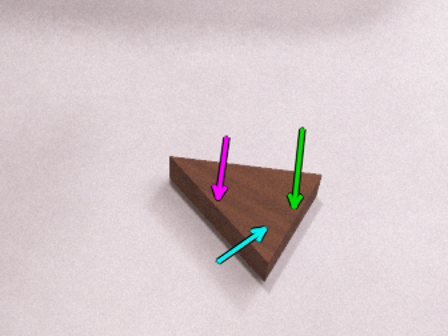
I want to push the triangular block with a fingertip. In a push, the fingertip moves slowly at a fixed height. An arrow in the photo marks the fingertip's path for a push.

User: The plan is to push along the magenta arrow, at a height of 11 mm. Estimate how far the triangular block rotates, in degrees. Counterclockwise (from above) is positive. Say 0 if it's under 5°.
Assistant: 28

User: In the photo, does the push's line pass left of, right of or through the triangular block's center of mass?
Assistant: Left of it

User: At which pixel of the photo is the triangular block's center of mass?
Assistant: (251, 207)

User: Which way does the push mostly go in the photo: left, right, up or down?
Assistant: down

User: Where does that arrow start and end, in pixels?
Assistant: From (226, 138) to (218, 197)
